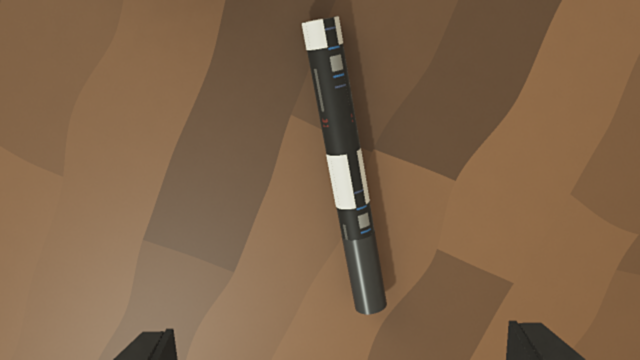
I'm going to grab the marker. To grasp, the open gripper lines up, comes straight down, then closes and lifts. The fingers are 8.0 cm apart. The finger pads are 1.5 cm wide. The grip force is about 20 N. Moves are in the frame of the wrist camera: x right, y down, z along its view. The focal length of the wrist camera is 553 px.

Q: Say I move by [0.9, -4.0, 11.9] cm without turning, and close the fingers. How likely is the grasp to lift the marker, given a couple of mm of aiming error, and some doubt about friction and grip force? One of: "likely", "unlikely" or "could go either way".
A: could go either way

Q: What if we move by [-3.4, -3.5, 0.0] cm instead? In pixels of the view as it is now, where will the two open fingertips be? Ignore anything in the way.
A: [40, 211] and [367, 202]

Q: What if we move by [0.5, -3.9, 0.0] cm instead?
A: [196, 196] and [525, 186]
